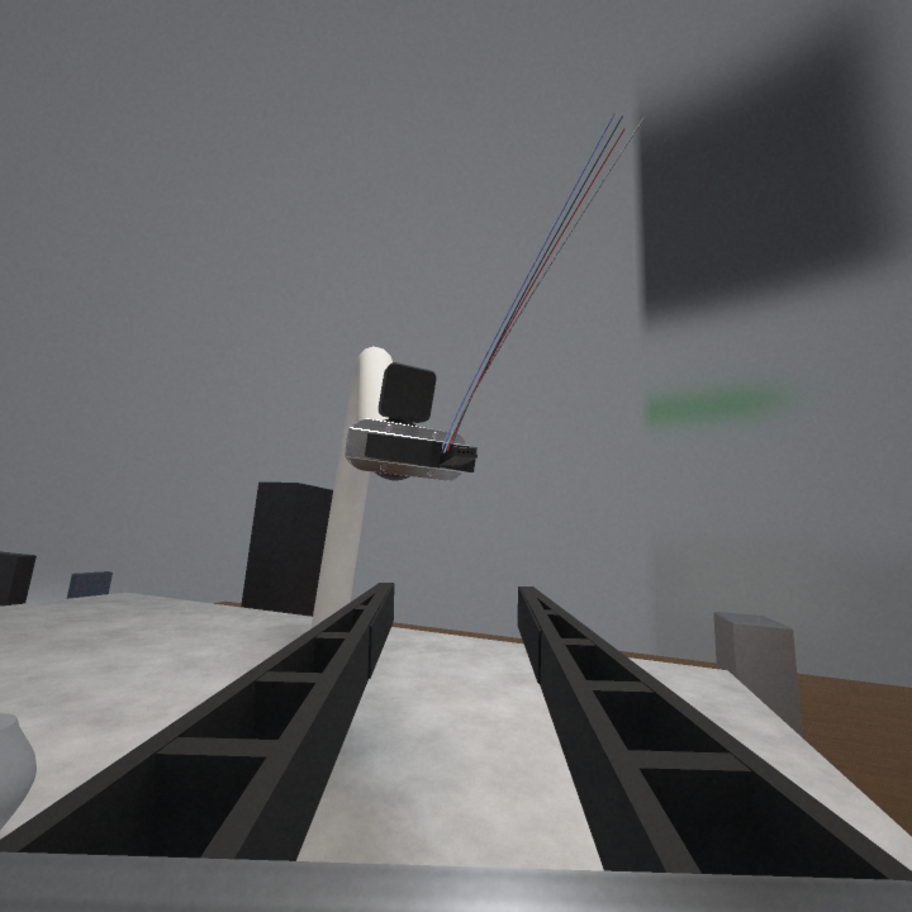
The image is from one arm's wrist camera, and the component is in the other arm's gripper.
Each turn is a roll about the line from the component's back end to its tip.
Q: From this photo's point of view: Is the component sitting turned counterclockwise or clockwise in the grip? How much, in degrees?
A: 5° counterclockwise
